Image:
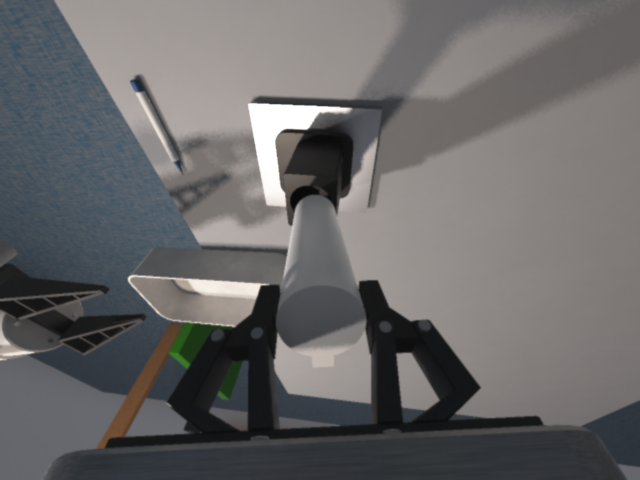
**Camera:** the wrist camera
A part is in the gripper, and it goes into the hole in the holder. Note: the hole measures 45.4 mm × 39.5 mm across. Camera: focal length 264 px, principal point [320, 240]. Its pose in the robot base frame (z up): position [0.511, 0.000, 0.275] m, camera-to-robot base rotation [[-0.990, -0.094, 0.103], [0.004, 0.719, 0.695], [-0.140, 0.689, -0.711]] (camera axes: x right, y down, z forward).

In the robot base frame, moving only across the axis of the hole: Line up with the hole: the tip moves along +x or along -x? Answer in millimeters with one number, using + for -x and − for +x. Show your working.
Move right ≈ -6.4 mm, along [-0.97, 0.22, 0.00]
Move farther from the camera ≈ -4.3 mm, along [0.22, 0.97, 0.00]
x: -6.4 × -0.97 + -4.3 × 0.22 = 5.3 mm
=> -5.3

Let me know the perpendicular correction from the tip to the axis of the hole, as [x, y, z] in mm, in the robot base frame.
[5.2, -5.6, 0.0]

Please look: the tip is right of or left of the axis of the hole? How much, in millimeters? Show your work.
Tip at [315, 214], hole at [310, 203]
Gap along the axis ≈ 8.4 mm
Pushed straight in, it lands at [316, 209]
Its miss has a component of 6.9 px right
Scale that way ≈ 1.09 px/mm
Offset = 6.9 / 1.09 = 6.3 mm
=> 6.3 mm right

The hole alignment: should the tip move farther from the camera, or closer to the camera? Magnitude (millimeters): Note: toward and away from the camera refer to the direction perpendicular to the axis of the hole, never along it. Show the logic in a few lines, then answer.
Tip at [315, 214], hole at [310, 203]
Gap along the axis ≈ 8.4 mm
Pushed straight in, it lands at [316, 209]
Its miss has a component of 3.7 px farther from the camera
Scale that way ≈ 0.86 px/mm
Offset = 3.7 / 0.86 = 4.3 mm
=> 4.3 mm closer

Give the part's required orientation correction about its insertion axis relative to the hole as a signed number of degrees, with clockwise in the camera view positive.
3°

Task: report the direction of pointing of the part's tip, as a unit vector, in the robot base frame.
[0.17, 0.35, -0.92]

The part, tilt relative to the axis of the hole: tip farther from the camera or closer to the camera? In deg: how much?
22° farther

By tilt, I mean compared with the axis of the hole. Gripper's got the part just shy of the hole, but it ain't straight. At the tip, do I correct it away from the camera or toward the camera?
Toward

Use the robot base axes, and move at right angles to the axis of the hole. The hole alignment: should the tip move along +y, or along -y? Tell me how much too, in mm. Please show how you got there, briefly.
Move right ≈ -6.4 mm, along [-0.97, 0.22, 0.00]
Move farther from the camera ≈ -4.3 mm, along [0.22, 0.97, 0.00]
y: -6.4 × 0.22 + -4.3 × 0.97 = -5.6 mm
=> 5.6 mm -y

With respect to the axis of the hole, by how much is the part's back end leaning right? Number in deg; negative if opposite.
+5

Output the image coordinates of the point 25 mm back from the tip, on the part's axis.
[315, 224]

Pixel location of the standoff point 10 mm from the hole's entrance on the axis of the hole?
[309, 210]

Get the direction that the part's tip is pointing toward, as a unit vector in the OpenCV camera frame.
[-0.03, -0.40, 0.92]

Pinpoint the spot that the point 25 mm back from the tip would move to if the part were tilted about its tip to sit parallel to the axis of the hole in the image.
[310, 233]
